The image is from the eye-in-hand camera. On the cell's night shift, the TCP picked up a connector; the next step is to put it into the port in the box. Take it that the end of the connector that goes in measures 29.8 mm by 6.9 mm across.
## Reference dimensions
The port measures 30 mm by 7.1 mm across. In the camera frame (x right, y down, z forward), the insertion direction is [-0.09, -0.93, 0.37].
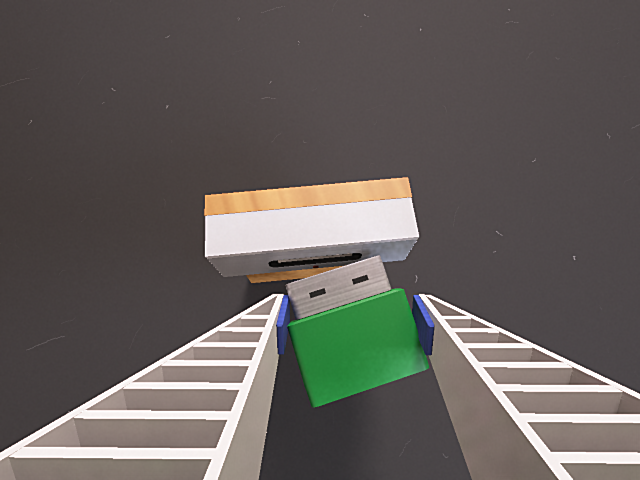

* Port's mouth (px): (315,260)
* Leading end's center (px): (332,270)
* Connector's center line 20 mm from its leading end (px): (353,334)
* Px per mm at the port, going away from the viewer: 1.0
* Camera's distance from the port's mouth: 12.2 cm
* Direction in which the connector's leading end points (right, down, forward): [-0.30, -0.94, 0.13]
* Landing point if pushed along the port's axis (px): (330,253)

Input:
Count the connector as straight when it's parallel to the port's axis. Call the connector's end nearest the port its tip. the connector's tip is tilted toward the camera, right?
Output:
yes

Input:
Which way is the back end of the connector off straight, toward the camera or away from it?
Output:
Away from the camera, by 14°.

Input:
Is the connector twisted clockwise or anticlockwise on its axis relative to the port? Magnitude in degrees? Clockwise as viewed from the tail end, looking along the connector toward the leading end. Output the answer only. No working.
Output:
0 deg

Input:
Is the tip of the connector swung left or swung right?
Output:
It's swung left.

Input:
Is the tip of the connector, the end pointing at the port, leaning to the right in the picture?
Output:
No

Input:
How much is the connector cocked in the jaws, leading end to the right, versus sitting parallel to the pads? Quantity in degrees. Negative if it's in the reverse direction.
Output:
-17

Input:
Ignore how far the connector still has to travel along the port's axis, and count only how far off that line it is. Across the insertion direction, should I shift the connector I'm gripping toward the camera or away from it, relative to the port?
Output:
I should shift it away from the camera.
